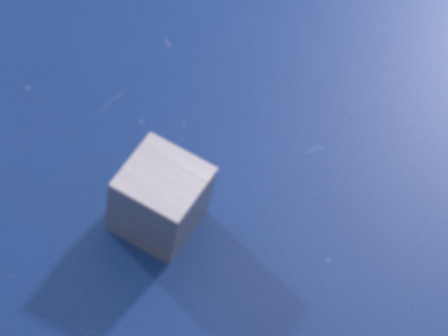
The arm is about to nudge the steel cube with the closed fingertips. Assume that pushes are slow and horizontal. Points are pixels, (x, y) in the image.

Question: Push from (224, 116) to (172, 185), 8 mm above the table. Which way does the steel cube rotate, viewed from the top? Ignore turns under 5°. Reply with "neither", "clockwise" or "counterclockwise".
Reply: neither

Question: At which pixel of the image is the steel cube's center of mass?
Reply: (159, 198)

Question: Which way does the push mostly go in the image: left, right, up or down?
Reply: down
